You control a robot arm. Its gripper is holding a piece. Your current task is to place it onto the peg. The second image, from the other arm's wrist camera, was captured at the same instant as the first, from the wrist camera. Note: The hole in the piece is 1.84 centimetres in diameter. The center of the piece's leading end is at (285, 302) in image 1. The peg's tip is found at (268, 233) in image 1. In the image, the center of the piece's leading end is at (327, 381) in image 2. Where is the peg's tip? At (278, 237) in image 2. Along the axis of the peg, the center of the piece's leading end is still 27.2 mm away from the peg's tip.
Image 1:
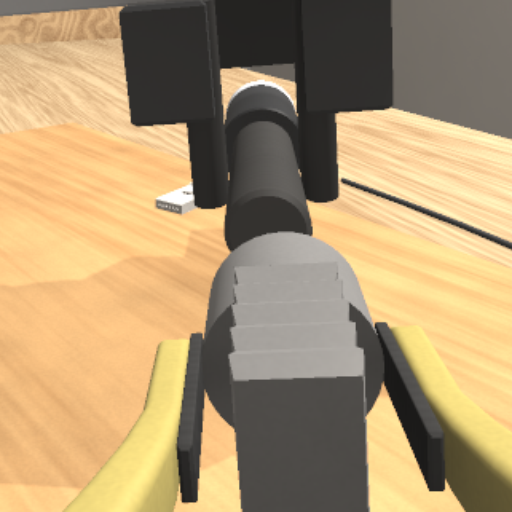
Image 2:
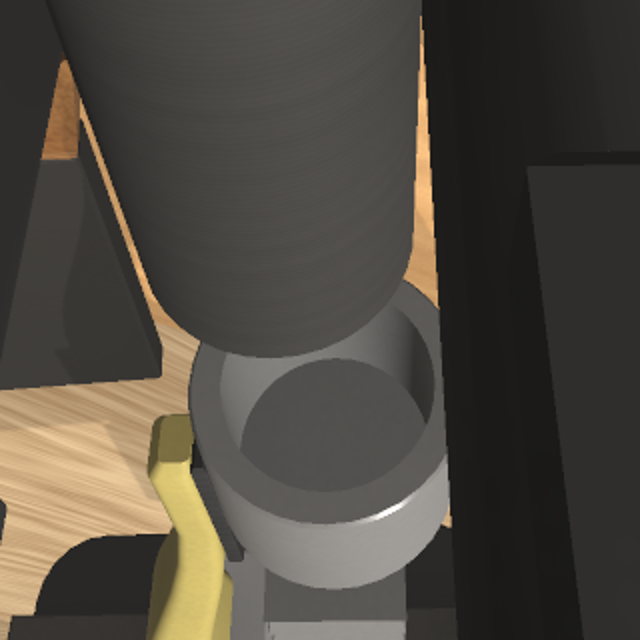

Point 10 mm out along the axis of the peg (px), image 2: (289, 307)
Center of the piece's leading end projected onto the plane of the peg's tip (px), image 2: (309, 217)
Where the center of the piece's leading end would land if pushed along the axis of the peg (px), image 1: (278, 239)
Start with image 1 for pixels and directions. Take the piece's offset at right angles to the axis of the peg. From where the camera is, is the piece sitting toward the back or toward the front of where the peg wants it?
back
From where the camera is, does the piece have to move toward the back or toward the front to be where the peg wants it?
front
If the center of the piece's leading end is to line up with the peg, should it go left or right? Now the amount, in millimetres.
Left, 1.9 mm
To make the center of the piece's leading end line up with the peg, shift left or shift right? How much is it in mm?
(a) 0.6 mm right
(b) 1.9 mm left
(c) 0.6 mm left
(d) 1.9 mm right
b
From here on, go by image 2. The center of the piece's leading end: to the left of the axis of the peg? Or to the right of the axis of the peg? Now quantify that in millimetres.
Right, 2.2 mm
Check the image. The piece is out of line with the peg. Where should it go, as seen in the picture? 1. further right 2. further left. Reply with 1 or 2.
2
